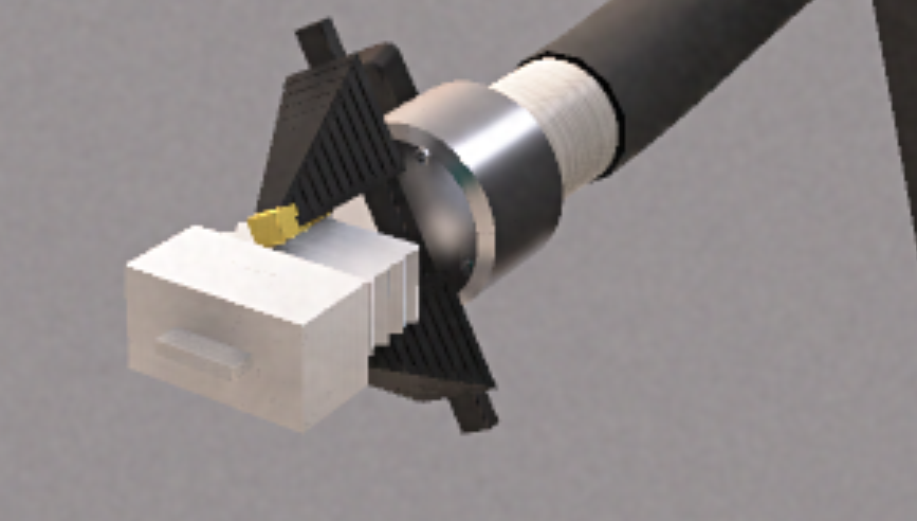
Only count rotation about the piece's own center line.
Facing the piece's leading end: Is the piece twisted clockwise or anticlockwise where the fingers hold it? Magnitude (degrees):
28° clockwise
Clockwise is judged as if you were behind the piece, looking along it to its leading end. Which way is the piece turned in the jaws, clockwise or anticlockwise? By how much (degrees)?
28° anticlockwise
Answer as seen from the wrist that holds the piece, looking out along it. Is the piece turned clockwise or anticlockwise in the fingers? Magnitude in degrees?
28° anticlockwise
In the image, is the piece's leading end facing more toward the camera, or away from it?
toward
